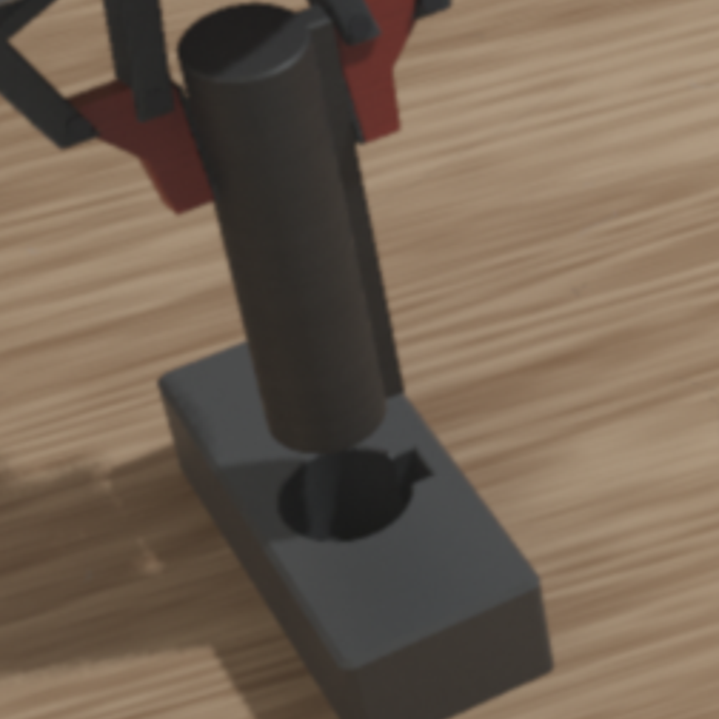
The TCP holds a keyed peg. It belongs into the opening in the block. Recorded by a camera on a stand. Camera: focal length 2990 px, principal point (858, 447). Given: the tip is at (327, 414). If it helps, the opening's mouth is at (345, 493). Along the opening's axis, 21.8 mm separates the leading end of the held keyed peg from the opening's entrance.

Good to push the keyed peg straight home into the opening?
Yes. It's lined up and straight, so slide it straight in.
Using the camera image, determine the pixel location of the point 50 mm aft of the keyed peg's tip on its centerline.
(285, 227)
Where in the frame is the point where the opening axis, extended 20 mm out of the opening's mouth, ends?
(329, 424)
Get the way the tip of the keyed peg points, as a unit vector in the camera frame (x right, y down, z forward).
[0.04, 0.72, 0.69]
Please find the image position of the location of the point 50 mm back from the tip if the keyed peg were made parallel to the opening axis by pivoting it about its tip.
(284, 227)
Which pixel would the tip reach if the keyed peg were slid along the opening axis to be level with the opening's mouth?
(344, 489)
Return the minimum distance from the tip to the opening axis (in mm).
1.1 mm
